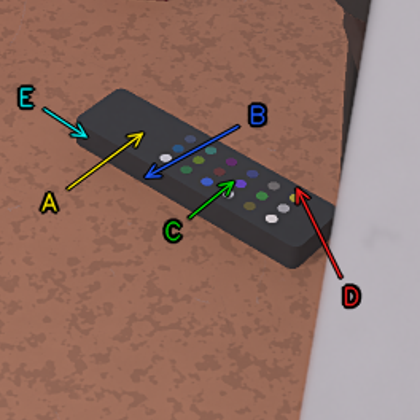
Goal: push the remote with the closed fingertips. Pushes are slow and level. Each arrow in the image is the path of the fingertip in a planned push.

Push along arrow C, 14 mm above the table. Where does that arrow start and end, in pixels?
From (189, 217) to (232, 182)

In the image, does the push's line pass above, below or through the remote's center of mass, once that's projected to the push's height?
Below it

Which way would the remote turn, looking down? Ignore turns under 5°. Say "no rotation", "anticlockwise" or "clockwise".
anticlockwise
